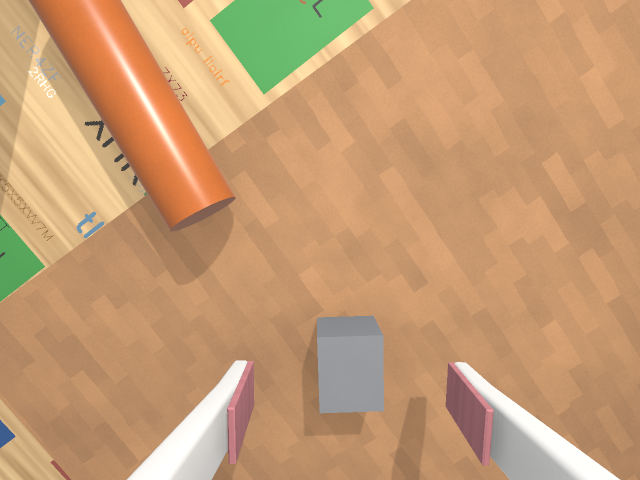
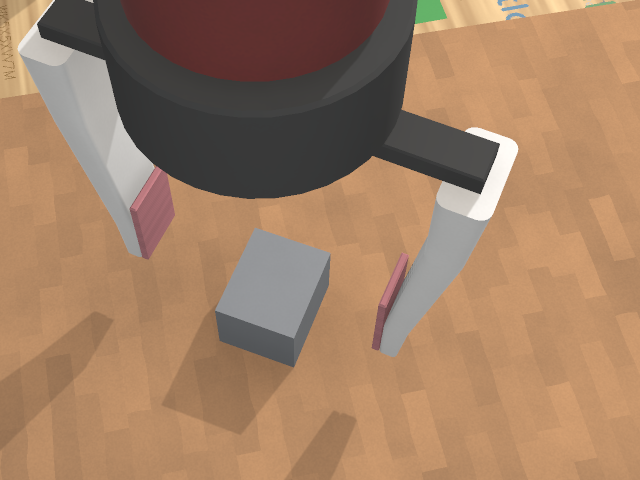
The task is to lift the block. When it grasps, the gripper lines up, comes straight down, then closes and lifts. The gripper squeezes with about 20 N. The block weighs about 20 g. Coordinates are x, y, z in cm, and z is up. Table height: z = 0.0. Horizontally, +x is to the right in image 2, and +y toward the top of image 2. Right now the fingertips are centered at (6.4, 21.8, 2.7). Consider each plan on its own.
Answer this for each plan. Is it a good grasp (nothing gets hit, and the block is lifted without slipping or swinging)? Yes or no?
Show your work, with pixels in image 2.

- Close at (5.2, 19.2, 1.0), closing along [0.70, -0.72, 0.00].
Open fingertips: (157, 294) and (317, 456)
Their height above the table: 1.0 cm
Way in: clear.
The fingers overlap it by 1.3 cm from their tips.
They meet a corner or a slope.
That's too steep for friction to hold.
Answer: No

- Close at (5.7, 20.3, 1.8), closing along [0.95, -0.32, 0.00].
Open fingertips: (139, 296) and (365, 369)
Their height above the table: 1.8 cm
Way in: clear.
The fingers overlap it by 0.6 cm from their tips.
Width at the pads: 2.7 cm
Once gripped, the pads press on it head-on.
Weight: about 20 g
Center of mass: (274, 297), 1.4 cm horizontally from the middle of where it's gripped
The pads can hold that.
Answer: Yes

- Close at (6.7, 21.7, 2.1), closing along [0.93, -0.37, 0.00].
Open fingertips: (172, 251) and (391, 332)
Their height above the table: 2.1 cm
Way in: clear.
The fingers overlap it by 0.3 cm from their tips.
Width at the pads: 2.8 cm
Once gripped, the pads press on it head-on.
Weight: about 20 g
Center of mass: (274, 297), 0.1 cm horizontally from the middle of where it's gripped
The pads can hold that.
Answer: Yes

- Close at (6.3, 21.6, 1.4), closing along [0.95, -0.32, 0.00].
Open fingertips: (160, 270) and (380, 340)
Their height above the table: 1.4 cm
Way in: clear.
The fingers overlap it by 1.0 cm from their tips.
Width at the pads: 2.7 cm
Once gripped, the pads press on it head-on.
Weight: about 20 g
Center of mass: (274, 297), 0.4 cm horizontally from the middle of where it's gripped
The pads can hold that.
Answer: Yes

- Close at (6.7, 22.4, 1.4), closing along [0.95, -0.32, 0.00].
Open fingertips: (172, 250) and (390, 318)
Their height above the table: 1.4 cm
Way in: clear.
The fingers overlap it by 1.0 cm from their tips.
Width at the pads: 2.8 cm
Once gripped, the pads press on it head-on.
Weight: about 20 g
Center of mass: (274, 297), 0.4 cm horizontally from the middle of where it's gripped
The pads can hold that.
Answer: Yes
